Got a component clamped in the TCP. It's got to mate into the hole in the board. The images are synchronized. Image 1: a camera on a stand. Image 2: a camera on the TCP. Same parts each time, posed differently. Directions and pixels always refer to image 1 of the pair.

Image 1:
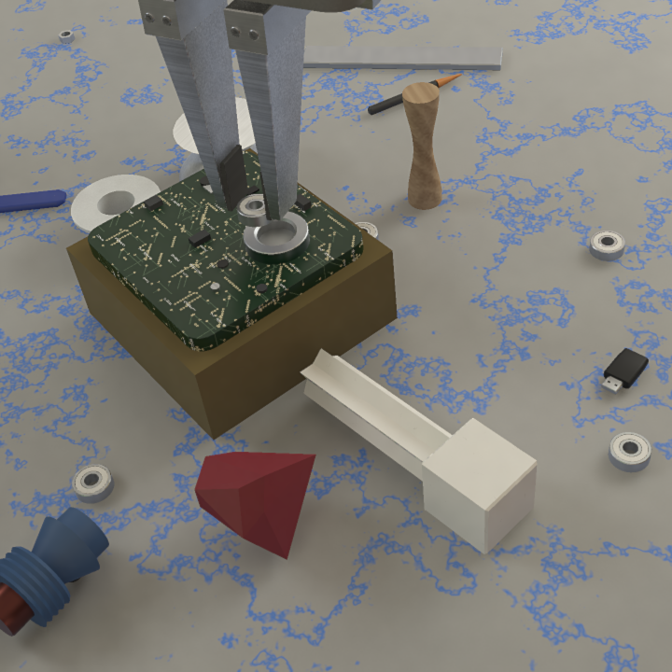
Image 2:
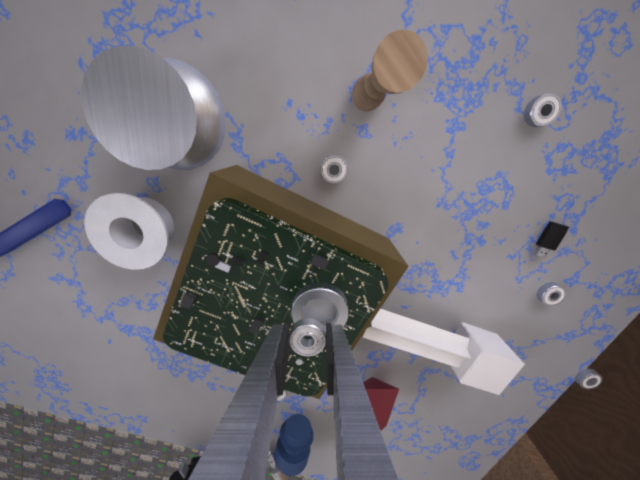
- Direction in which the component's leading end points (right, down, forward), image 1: [0.07, 0.73, 0.68]

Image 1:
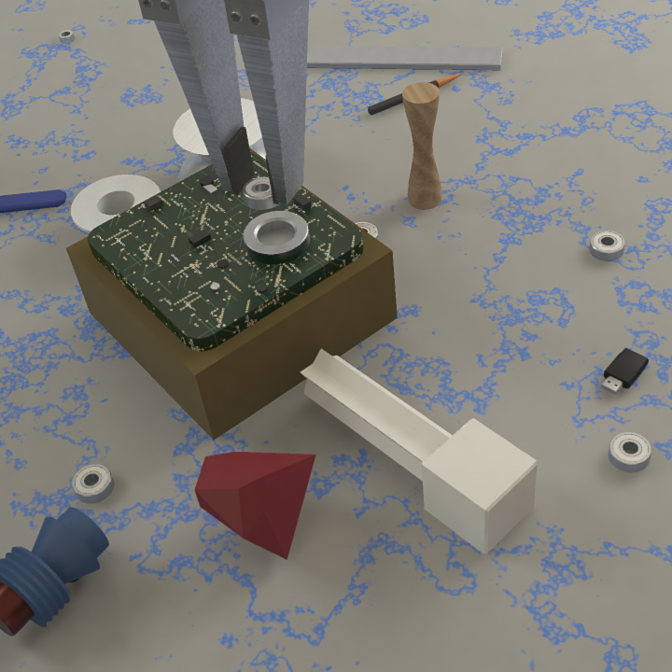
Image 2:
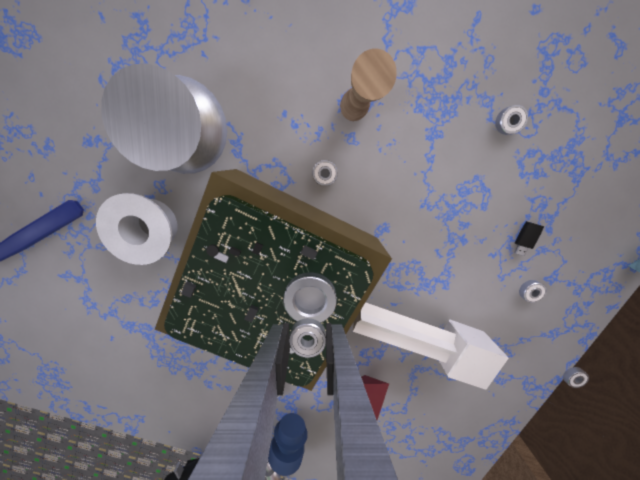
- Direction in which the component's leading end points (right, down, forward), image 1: [0.05, 0.75, 0.66]

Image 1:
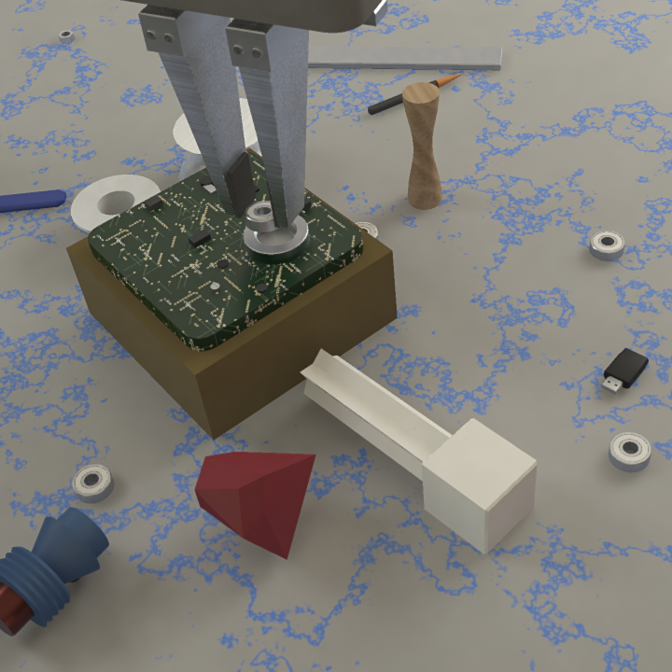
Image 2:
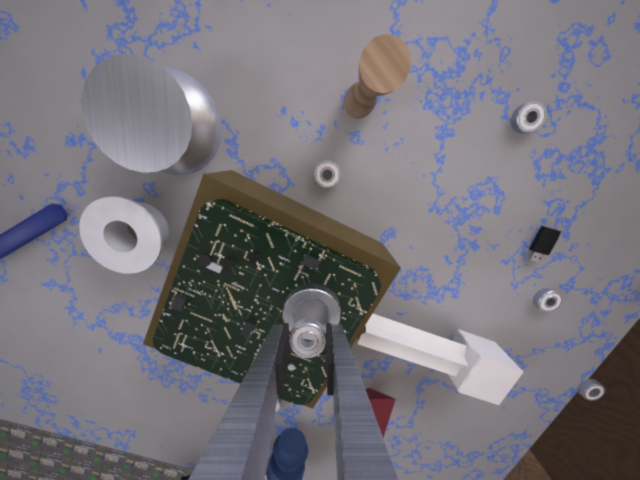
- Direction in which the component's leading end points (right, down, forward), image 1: [0.04, 0.78, 0.62]

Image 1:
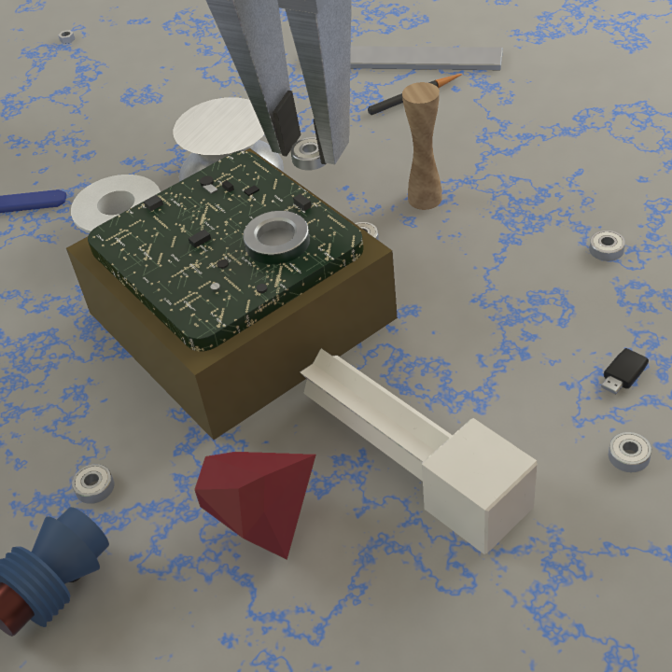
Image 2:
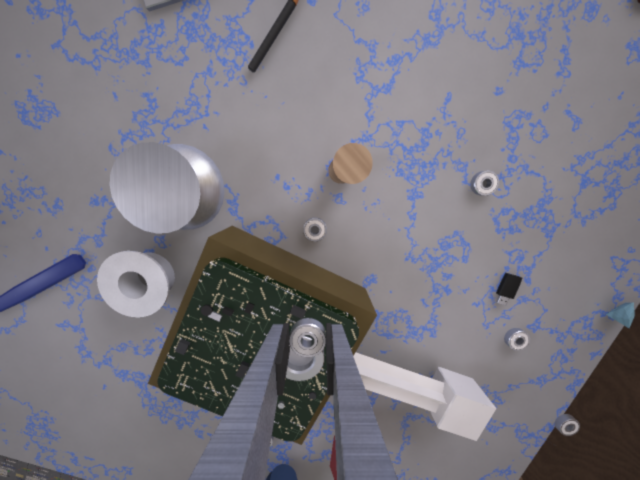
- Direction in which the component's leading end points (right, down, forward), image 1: [0.09, 0.69, 0.72]

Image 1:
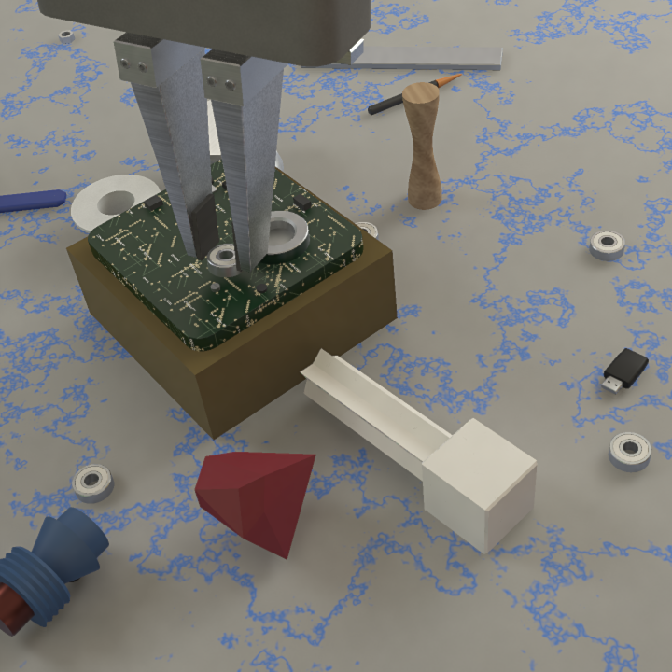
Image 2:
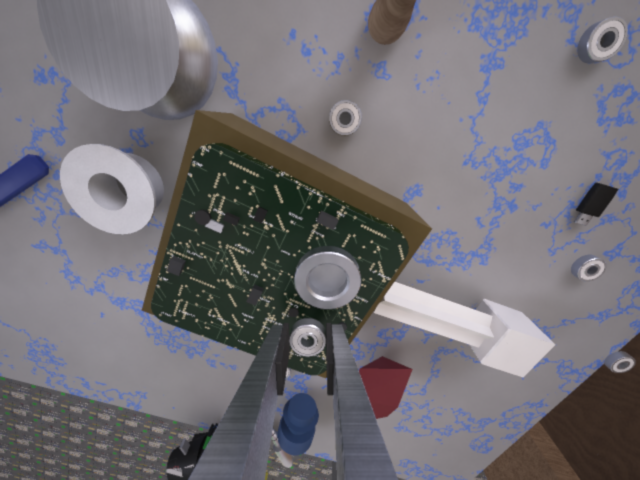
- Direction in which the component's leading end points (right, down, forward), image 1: [0.02, 0.76, 0.65]

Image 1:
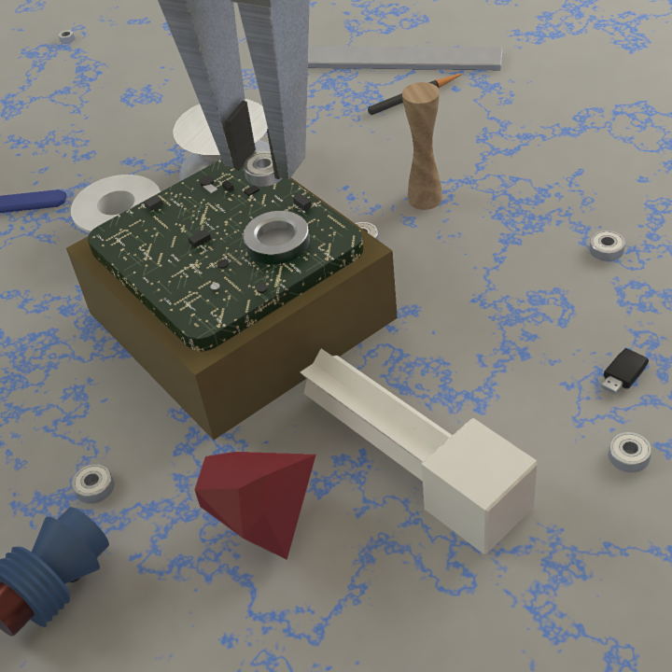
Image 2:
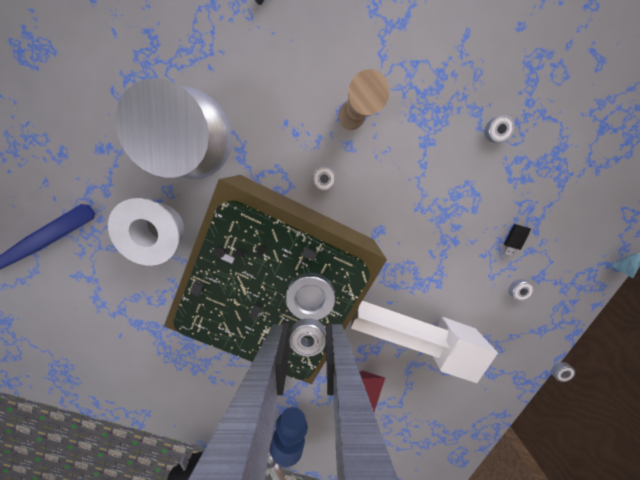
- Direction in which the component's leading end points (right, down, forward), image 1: [0.09, 0.69, 0.72]
